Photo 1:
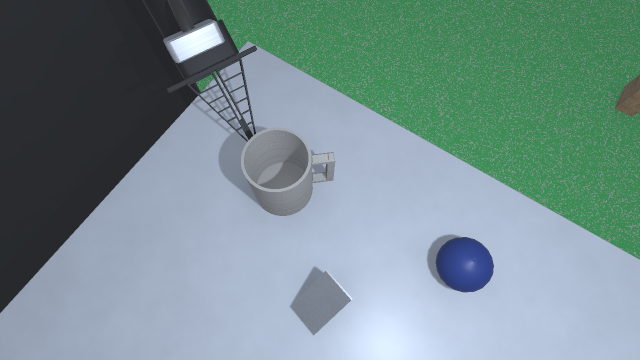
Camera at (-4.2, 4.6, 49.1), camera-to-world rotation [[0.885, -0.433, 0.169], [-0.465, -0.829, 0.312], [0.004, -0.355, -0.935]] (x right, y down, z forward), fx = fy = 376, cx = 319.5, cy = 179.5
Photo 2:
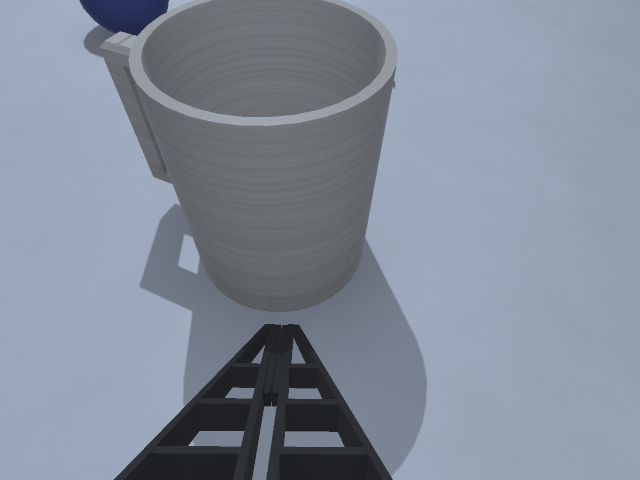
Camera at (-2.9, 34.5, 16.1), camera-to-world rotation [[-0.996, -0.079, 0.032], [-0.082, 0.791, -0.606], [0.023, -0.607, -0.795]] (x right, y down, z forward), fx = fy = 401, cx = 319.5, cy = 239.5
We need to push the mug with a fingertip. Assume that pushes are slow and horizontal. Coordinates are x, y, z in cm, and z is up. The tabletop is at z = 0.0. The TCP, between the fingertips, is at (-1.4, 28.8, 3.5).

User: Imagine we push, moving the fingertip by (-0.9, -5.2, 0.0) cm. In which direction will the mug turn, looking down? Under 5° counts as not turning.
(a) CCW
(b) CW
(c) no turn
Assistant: a

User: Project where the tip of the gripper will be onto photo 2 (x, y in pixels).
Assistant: (320, 215)

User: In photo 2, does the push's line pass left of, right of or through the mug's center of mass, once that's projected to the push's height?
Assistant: Right of it

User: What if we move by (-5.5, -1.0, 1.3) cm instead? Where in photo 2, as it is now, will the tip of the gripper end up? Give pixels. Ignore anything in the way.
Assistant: (455, 298)

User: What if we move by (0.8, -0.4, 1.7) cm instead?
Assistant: (255, 291)

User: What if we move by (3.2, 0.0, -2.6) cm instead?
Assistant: (203, 352)

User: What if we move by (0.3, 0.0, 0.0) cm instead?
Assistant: (272, 329)

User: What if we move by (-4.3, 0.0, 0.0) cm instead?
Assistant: (409, 341)
